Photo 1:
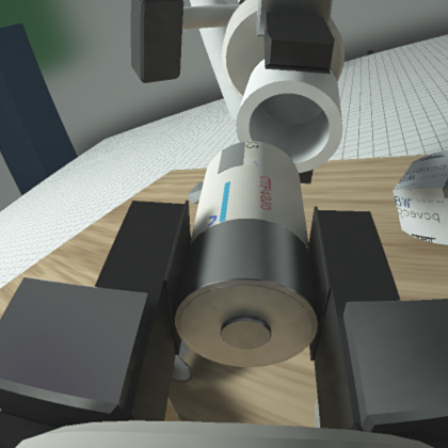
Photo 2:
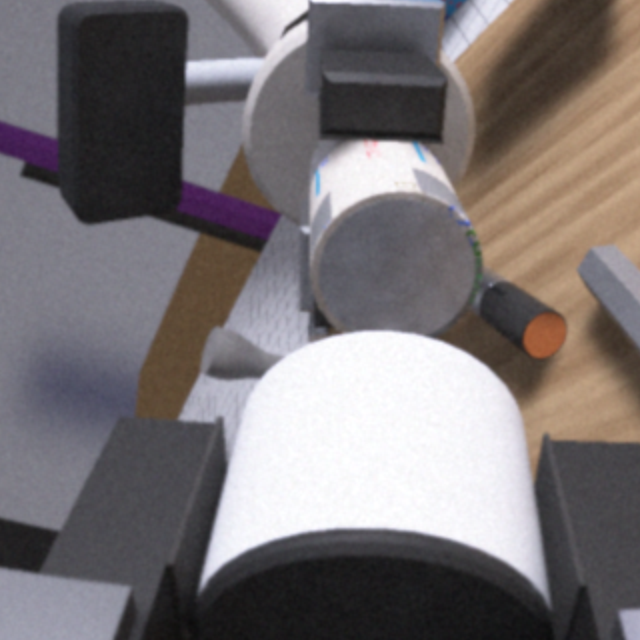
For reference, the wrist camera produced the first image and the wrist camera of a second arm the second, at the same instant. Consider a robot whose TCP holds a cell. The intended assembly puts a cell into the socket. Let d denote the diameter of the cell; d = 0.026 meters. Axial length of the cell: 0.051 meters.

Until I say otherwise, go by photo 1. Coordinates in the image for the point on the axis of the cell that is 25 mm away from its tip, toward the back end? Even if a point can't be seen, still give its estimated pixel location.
(249, 241)

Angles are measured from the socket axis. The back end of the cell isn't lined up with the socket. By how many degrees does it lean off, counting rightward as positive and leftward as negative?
+5°

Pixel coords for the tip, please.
(252, 183)

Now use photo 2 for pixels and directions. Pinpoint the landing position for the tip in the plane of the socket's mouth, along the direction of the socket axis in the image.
(393, 398)

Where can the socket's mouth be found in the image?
(382, 450)

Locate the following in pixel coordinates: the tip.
(397, 273)

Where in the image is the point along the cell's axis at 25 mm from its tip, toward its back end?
(383, 214)

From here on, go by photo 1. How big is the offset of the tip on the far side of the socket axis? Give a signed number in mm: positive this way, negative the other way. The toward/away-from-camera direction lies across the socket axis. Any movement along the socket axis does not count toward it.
+1.4

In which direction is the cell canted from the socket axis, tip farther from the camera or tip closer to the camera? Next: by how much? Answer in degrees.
7° farther

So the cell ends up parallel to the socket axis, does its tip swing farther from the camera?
No

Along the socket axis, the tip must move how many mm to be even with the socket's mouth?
29.2 mm

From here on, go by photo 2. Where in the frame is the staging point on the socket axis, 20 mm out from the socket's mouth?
(387, 355)

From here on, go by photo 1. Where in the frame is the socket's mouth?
(289, 129)

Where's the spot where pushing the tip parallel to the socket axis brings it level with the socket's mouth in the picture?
(263, 129)

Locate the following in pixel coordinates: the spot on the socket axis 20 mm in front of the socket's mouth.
(285, 164)

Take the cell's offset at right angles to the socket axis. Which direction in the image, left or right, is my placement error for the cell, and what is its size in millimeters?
Left, 8.3 mm
